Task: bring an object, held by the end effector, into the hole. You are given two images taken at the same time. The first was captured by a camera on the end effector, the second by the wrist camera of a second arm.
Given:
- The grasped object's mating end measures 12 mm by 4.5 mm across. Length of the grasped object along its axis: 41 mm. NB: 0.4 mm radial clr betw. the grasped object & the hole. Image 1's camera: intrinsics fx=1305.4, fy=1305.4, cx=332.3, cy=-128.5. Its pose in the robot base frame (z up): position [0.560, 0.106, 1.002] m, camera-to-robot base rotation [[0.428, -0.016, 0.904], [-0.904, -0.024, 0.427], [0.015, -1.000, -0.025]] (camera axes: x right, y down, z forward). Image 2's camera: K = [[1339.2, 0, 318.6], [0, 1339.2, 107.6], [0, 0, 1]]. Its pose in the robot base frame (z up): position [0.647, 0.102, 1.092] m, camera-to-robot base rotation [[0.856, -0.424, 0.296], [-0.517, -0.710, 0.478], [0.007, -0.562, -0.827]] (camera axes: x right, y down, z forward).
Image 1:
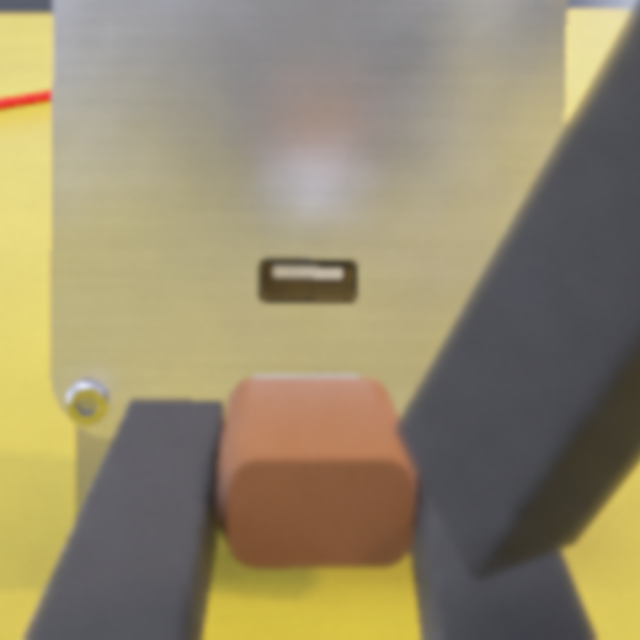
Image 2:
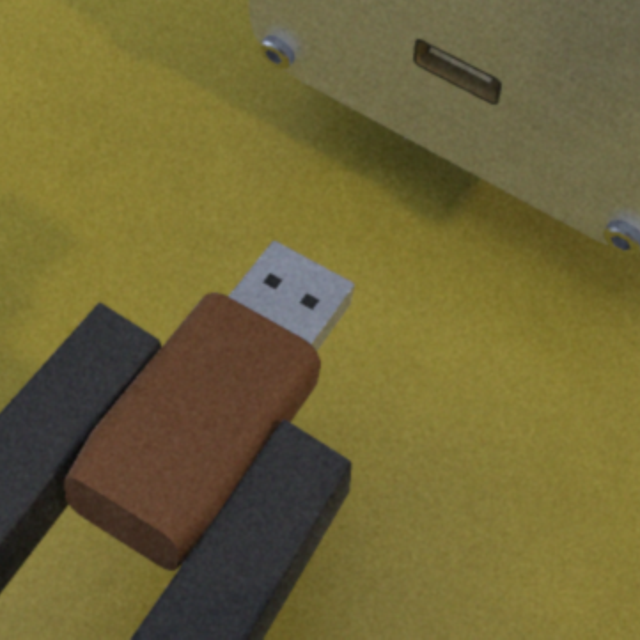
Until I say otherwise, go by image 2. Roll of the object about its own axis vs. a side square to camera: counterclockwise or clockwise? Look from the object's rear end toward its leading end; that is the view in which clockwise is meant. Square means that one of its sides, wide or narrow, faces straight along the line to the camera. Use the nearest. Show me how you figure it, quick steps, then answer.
Across its leading end, its midline runs from (272, 249) to (353, 293)
Square to the camera, that would run from (274, 242) to (350, 300)
So it's rolled about 16° counterclockwise
=> counterclockwise

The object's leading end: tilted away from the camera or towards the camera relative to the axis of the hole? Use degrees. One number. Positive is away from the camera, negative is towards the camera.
11
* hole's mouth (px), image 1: (308, 281)
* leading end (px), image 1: (305, 396)
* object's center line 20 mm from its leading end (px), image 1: (311, 444)
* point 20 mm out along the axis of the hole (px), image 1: (306, 336)
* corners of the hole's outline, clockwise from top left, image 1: (262, 261), (354, 262), (353, 300), (261, 299)
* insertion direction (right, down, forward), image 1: [-0.01, -0.03, 1.00]
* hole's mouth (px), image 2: (456, 71)
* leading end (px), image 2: (312, 271)
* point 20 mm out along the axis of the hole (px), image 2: (381, 174)
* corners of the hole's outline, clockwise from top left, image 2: (418, 40), (499, 81), (494, 103), (416, 62)
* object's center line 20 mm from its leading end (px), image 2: (226, 385)
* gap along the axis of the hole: 36.8 mm
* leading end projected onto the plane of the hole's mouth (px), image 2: (457, 73)
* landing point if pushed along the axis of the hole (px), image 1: (309, 283)
